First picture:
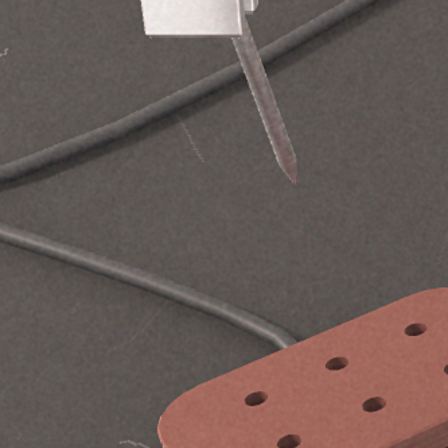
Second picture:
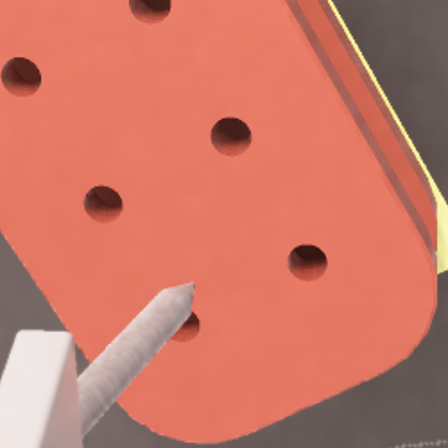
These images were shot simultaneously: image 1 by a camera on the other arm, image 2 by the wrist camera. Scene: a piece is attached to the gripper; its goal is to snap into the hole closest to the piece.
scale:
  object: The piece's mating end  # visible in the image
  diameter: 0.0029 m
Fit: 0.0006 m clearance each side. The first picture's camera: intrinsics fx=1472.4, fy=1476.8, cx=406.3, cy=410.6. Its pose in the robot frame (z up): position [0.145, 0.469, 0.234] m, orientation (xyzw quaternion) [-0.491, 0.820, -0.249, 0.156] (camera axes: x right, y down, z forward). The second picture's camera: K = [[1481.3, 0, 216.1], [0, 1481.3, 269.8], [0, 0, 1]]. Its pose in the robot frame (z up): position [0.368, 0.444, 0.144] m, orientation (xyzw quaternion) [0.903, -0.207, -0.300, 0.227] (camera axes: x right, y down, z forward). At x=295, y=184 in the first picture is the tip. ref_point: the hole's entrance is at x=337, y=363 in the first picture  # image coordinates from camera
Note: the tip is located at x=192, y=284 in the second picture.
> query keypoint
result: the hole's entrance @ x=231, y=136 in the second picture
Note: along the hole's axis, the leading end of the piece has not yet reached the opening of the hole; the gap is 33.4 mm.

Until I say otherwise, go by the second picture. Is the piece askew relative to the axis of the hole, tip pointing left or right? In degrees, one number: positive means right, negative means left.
+10.9
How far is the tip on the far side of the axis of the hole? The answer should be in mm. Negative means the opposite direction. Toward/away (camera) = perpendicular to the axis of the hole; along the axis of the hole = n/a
0
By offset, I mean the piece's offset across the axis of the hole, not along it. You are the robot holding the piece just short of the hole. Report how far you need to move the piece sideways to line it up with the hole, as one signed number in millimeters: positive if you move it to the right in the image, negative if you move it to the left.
-1 mm
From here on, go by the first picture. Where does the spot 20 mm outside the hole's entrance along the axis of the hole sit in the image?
x=310, y=262
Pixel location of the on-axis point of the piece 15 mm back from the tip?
x=267, y=106
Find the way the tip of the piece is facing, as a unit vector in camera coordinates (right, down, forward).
[0.23, 0.66, 0.71]
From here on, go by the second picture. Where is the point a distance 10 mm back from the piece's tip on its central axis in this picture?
x=145, y=336
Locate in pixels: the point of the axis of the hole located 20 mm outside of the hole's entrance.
x=201, y=212
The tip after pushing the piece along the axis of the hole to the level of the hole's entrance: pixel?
x=244, y=143
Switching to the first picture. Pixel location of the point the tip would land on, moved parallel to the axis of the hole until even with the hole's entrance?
x=341, y=358
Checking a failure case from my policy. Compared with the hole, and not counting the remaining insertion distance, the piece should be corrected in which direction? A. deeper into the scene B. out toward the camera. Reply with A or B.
B
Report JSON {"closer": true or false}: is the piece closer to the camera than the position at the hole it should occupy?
{"closer": false}
